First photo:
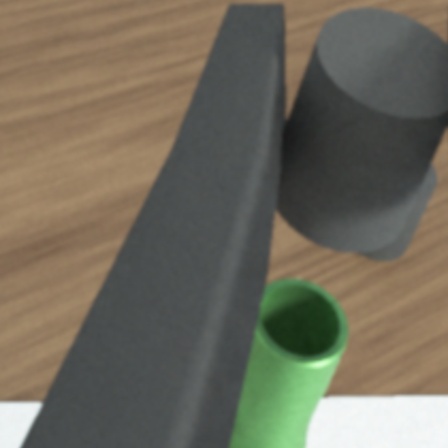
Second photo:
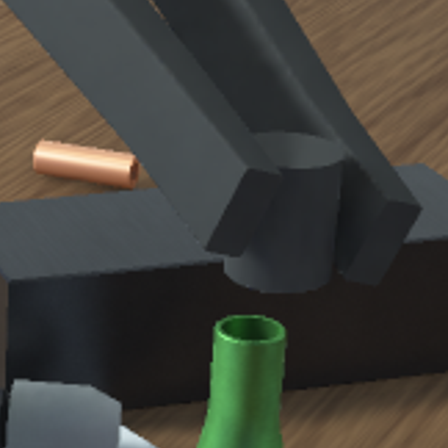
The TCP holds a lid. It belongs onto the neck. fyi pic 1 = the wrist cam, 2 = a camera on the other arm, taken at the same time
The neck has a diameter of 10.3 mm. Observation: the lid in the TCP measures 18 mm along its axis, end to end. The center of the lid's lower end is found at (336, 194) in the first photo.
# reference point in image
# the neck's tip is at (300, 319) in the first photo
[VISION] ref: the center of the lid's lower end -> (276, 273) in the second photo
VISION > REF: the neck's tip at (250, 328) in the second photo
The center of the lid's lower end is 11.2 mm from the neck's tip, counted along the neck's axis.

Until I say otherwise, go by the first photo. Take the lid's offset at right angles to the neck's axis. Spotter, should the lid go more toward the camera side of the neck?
Yes
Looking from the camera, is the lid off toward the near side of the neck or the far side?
Far side
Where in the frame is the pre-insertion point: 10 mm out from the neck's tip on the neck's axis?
(329, 252)
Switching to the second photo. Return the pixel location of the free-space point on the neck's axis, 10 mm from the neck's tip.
(256, 264)
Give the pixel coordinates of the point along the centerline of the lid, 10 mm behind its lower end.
(283, 206)
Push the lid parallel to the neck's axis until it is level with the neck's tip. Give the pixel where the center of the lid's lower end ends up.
(270, 346)
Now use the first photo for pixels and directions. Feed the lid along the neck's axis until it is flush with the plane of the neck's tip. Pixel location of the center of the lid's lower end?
(305, 269)
